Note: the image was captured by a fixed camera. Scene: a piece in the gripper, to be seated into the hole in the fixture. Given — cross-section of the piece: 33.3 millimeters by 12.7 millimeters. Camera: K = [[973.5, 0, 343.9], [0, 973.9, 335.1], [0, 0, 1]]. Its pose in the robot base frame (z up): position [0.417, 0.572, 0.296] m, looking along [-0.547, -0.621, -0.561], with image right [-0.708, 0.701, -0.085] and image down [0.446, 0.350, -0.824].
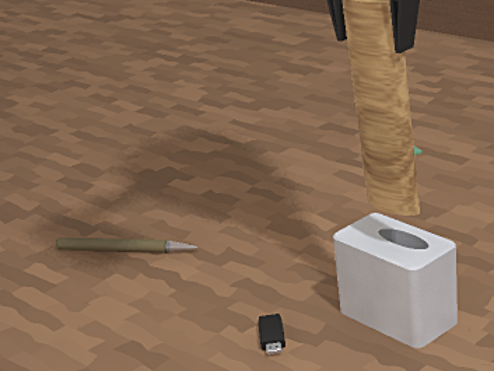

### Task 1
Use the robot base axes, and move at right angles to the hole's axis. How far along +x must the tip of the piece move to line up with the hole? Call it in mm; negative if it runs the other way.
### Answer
-5.7
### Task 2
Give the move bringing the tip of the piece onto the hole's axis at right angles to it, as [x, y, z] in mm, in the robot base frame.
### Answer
[-5.7, 0.1, 0.0]
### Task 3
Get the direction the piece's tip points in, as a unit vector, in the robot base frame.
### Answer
[-0.03, 0.03, -1.00]
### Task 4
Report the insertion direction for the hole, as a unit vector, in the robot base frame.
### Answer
[0.00, 0.00, -1.00]
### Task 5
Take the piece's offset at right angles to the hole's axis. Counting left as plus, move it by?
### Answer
-4.1 mm
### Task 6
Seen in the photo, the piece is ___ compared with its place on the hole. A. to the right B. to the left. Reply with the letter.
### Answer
B
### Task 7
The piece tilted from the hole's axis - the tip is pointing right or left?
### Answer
Right
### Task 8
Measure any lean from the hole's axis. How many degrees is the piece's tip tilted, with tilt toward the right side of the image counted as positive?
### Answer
2°
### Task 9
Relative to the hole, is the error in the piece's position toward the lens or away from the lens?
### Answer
Toward the lens
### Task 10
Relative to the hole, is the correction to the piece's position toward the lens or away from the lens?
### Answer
Away from the lens
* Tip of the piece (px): (393, 206)
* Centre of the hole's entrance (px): (403, 238)
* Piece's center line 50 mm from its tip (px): (383, 113)
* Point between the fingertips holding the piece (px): (374, 43)
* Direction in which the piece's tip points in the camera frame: [0.13, 0.82, 0.56]
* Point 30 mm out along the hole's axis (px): (400, 186)
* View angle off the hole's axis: 61 degrees
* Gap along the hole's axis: 21.2 mm
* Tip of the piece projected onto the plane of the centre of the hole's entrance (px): (395, 243)
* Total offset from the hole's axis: 5.7 mm
